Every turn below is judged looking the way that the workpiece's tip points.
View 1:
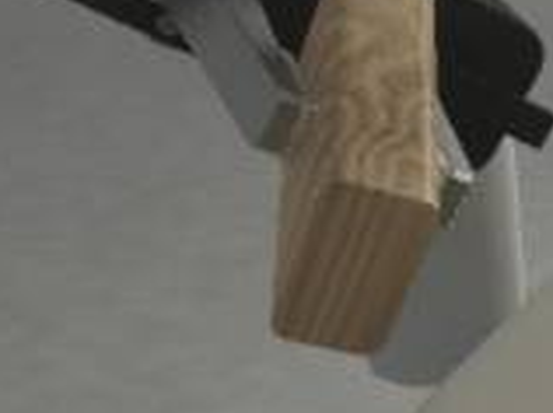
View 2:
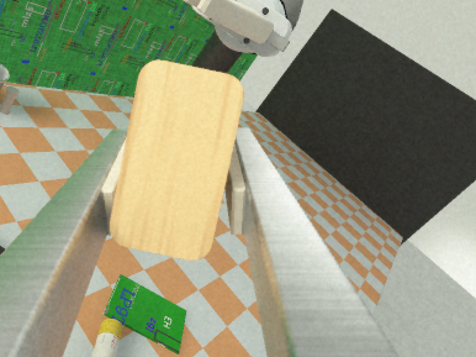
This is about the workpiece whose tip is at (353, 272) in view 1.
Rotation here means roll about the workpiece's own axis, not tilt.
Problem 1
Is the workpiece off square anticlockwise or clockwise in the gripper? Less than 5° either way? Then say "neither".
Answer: clockwise
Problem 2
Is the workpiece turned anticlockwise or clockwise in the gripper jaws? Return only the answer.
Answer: clockwise
